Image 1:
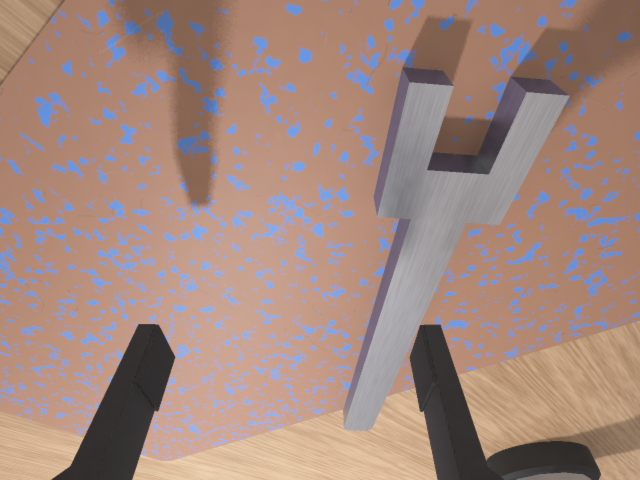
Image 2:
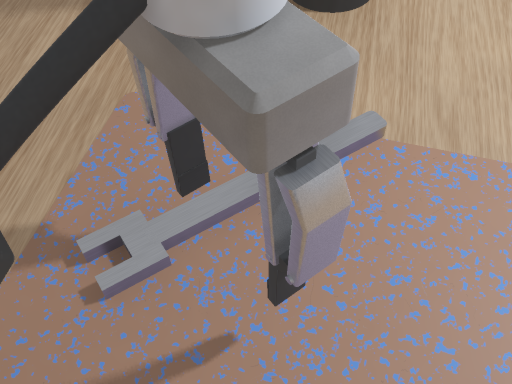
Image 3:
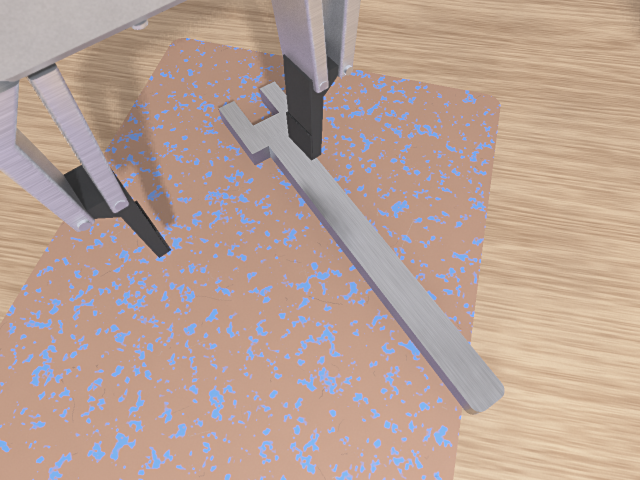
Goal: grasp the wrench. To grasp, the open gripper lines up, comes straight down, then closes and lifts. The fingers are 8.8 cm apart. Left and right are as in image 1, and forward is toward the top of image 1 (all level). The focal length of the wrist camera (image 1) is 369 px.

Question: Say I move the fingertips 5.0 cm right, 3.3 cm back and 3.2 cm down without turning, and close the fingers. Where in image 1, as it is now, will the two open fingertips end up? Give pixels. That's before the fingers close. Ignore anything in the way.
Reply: (311, 319) and (493, 320)

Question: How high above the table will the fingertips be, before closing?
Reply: 0.8 cm

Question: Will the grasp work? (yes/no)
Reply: yes
